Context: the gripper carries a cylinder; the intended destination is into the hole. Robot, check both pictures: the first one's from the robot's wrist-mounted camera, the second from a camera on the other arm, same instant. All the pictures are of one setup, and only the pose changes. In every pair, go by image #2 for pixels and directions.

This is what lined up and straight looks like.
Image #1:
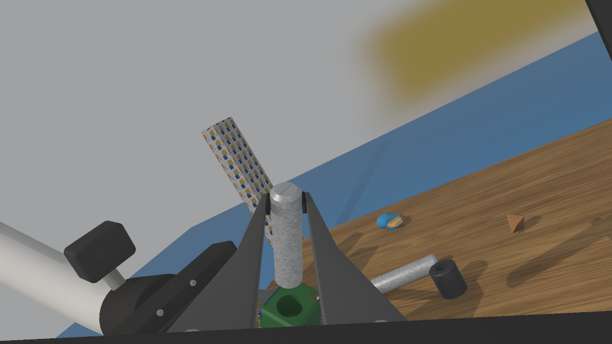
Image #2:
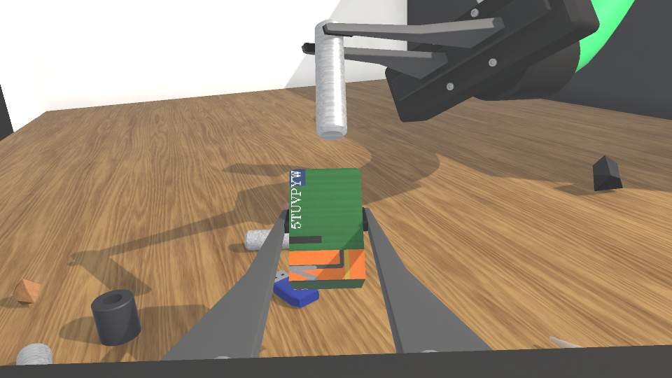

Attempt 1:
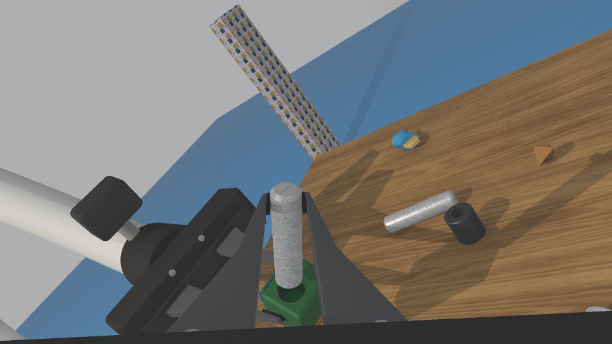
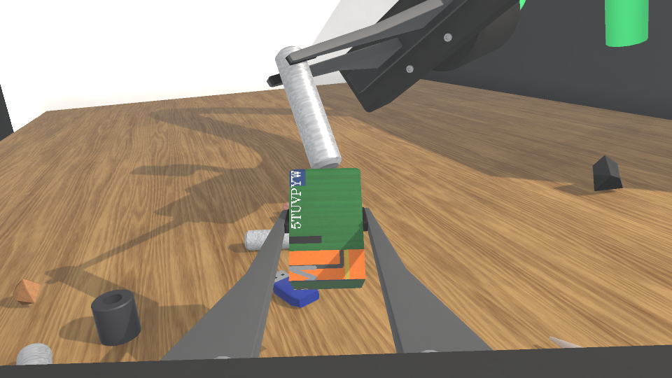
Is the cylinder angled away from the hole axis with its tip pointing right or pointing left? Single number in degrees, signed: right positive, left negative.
16.7
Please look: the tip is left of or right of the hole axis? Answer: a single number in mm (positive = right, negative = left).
-2

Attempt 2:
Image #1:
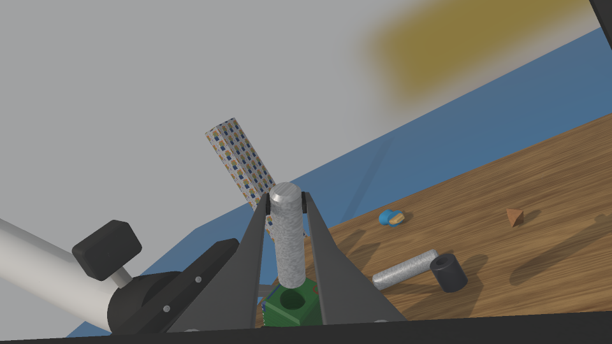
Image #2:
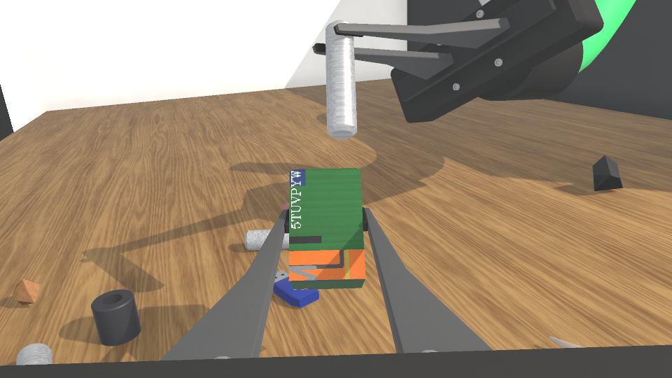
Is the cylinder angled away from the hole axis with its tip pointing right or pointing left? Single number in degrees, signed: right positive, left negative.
-0.6
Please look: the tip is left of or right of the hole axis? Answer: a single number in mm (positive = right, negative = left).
5
